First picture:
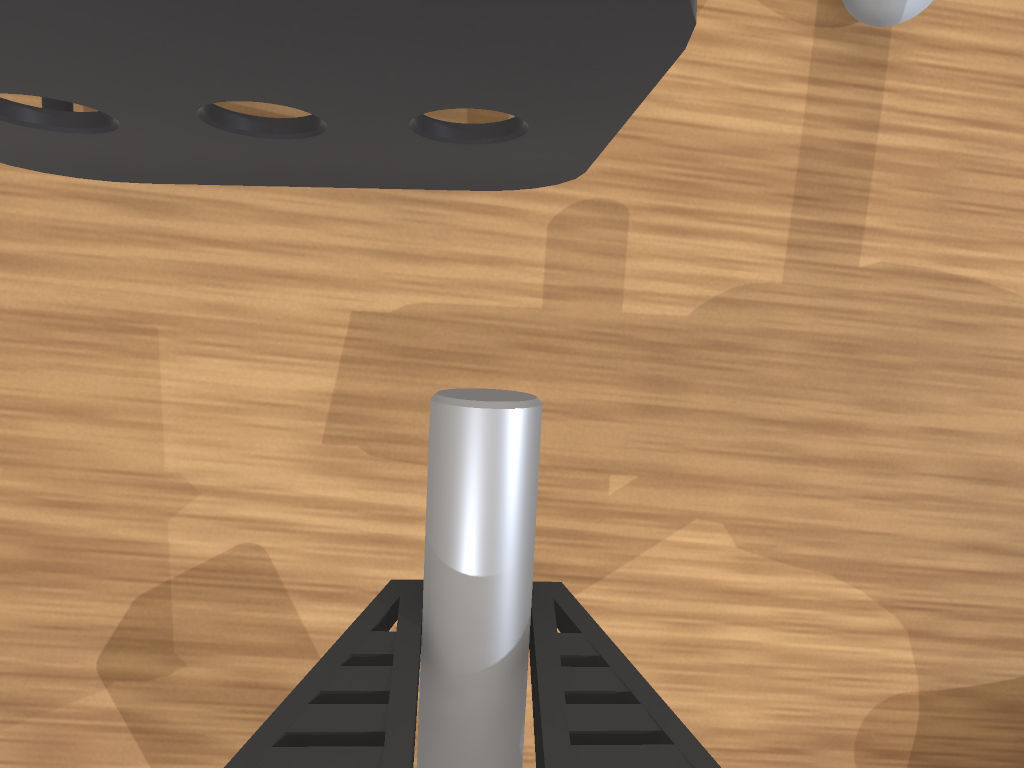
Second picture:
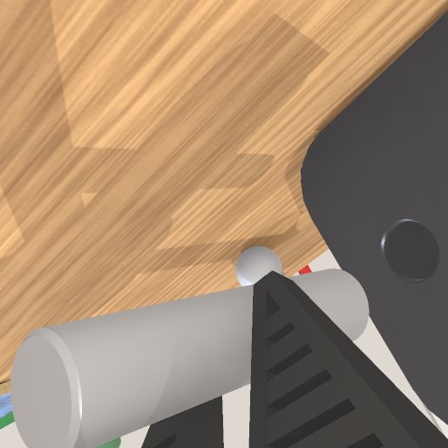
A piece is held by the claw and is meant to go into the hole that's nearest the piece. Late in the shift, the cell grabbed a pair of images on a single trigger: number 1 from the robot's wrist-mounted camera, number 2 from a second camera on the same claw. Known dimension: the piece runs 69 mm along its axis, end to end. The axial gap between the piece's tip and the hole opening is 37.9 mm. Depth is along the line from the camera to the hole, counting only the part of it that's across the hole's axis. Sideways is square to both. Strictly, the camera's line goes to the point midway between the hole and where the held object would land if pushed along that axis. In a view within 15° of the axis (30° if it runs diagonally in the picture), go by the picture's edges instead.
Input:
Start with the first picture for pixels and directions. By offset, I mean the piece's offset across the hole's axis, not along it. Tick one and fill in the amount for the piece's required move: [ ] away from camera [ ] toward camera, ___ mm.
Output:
Away from camera, 5.8 mm

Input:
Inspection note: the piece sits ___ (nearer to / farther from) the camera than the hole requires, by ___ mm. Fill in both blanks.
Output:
Nearer to, 5.8 mm

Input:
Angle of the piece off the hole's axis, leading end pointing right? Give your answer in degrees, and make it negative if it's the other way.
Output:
2

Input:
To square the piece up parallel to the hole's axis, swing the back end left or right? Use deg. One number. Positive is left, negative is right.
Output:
-2

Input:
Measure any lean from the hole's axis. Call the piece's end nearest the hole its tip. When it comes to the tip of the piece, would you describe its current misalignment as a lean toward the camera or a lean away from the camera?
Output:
Toward

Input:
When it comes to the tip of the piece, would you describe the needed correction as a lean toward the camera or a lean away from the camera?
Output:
Away

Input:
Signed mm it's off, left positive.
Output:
-2.5 mm

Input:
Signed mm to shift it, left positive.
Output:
2.5 mm
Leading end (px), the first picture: [486, 394]
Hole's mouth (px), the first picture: [469, 128]
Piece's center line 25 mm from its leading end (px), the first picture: [478, 567]
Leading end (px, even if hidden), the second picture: [338, 305]
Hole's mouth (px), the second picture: [409, 251]
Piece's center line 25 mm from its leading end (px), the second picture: [264, 327]
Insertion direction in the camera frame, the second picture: [0.64, 0.01, 0.77]
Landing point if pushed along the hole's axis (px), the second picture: [415, 274]
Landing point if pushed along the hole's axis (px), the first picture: [487, 115]

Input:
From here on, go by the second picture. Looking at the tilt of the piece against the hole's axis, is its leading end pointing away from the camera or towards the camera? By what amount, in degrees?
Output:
2 degrees away

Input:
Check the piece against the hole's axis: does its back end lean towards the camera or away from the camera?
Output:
Towards
